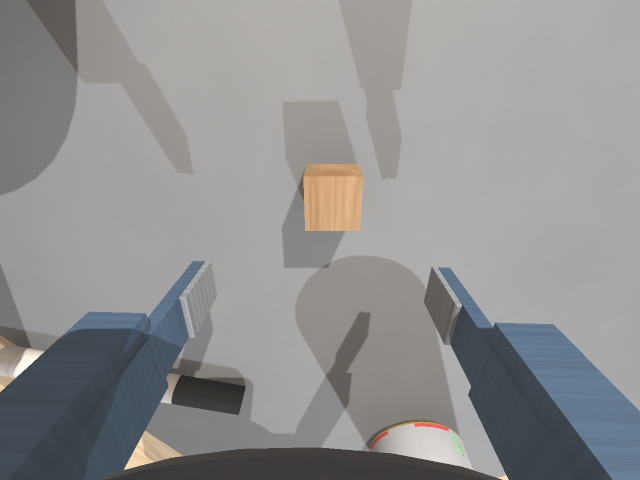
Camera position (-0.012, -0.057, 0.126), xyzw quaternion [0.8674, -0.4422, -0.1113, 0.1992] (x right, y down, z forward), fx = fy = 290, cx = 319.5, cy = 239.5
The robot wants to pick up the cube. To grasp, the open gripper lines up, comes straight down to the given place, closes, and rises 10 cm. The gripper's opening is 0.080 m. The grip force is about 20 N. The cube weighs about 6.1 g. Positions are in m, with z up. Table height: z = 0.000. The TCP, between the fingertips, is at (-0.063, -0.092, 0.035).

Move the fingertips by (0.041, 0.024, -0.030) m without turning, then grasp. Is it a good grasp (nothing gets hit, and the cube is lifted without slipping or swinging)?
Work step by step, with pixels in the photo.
Open fingertips: (233, 136) and (435, 140)
Their height above the table: 0.005 m
Way in: clear.
Between the pads: nothing. They close 0.003 m to the side of it.
Answer: No.

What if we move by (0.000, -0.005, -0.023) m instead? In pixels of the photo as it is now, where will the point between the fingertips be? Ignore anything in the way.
(330, 257)

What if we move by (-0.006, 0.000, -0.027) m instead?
(313, 257)

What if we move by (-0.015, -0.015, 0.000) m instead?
(329, 324)

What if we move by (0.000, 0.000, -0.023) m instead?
(321, 251)

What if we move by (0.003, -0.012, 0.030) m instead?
(358, 352)

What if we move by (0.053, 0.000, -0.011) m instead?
(411, 159)
